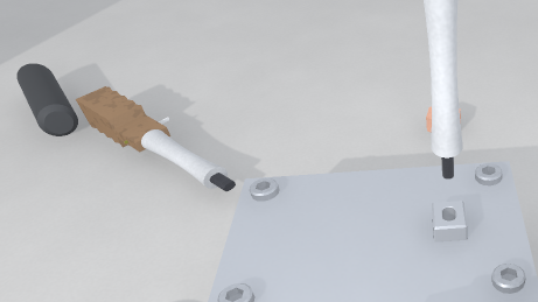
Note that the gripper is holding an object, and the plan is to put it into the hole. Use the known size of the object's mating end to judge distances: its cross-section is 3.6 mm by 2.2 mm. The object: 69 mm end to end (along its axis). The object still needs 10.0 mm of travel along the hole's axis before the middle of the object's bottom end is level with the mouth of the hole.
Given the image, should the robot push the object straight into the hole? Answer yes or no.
Yes. It's lined up and straight, so push it straight in.
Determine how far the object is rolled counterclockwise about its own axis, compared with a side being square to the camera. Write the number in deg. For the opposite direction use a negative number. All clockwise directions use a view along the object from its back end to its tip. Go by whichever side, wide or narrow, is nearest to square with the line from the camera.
2
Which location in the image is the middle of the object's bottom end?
x=448, y=173
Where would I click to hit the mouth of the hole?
x=449, y=213
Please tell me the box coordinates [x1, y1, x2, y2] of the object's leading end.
[442, 167, 454, 179]
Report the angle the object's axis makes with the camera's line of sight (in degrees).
53
